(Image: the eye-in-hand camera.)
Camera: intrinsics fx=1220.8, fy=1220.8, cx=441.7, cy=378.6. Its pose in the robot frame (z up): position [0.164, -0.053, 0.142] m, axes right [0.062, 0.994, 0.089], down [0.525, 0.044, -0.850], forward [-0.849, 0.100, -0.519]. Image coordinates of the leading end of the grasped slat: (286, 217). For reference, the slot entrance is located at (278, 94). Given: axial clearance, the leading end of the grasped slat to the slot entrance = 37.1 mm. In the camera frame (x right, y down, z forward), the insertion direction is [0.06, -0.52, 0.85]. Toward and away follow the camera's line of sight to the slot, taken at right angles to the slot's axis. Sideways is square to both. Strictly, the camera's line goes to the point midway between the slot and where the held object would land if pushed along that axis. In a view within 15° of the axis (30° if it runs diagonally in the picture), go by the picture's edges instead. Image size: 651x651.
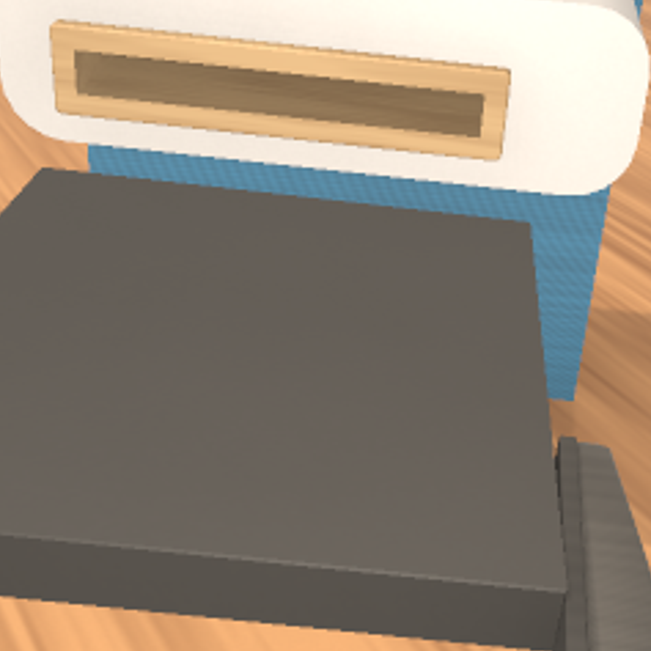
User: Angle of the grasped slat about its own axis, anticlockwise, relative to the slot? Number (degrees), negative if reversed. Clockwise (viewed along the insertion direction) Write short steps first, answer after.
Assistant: Across its leading end, its midline runs from (43, 190) to (526, 244)
Matched to the slot, that would run from (44, 194) to (527, 240)
So it's rolled about 1° clockwise
So: -1
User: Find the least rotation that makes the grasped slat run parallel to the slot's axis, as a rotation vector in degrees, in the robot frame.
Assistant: [0, 2, -2]
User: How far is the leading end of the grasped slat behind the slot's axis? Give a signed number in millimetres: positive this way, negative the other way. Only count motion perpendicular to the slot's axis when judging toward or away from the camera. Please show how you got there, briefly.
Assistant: Leading end at (286, 217), slot at (278, 94)
Gap along the axis ≈ 37.1 mm
Pushed straight in, it lands at (328, 121)
Its miss has a component of 1.1 px away from the viewer
Scale that way ≈ 6.08 px/mm
Offset = 1.1 / 6.08 = 0.2 mm
So: +0.2
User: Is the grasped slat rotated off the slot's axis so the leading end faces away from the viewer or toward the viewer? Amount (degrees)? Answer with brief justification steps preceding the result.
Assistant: If it were straight, the grasped slat would be seen about 26° from end-on
It's seen about 24° from end-on
Its tail end leans 26 - 24 = 2° toward the viewer, so its leading end points away from the viewer
So: away, 2°
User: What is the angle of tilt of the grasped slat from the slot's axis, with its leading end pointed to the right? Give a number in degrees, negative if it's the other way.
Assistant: -1
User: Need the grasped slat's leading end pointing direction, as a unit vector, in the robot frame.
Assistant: [-1.00, 0.09, -0.03]
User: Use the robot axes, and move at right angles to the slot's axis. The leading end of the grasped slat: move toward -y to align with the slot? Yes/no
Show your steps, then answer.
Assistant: Move to the right ≈ -8.6 mm, along [0.12, 0.91, -0.39]
Move away from the viewer ≈ -0.2 mm, along [-0.05, -0.39, -0.92]
y: -8.6 × 0.91 + -0.2 × -0.39 = -7.7 mm
So: yes
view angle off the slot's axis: 21°
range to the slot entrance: 19.5 cm
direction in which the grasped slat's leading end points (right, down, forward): [0.02, -0.50, 0.87]
